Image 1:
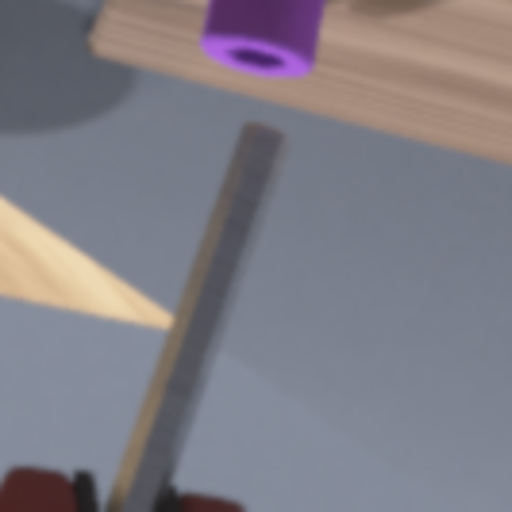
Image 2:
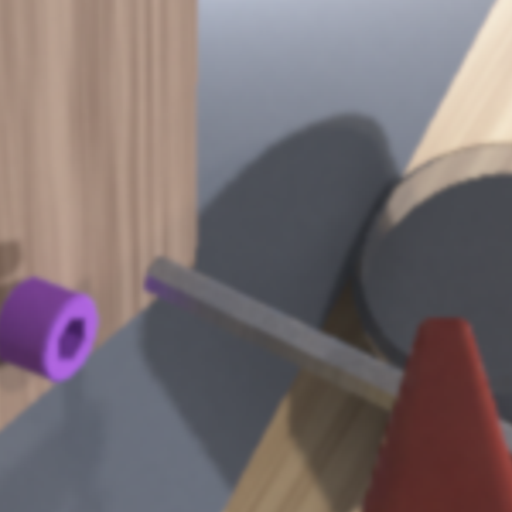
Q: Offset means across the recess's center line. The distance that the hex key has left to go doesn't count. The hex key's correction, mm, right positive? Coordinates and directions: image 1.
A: -2.3 mm
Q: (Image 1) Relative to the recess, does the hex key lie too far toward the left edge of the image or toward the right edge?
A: It lies too far toward the right edge.
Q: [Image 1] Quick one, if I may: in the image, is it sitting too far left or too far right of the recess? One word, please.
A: right
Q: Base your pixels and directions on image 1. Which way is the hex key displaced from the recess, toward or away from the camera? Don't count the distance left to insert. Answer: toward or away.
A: away
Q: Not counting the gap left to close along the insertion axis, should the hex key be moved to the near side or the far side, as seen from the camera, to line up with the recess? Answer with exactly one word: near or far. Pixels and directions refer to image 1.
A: near
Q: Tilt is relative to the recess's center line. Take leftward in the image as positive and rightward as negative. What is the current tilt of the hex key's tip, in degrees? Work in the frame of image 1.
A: -9°
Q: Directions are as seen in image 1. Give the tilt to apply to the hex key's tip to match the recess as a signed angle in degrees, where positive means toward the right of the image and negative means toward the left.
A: -9°
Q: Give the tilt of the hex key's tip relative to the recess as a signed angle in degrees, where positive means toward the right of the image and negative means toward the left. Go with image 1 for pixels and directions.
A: +9°
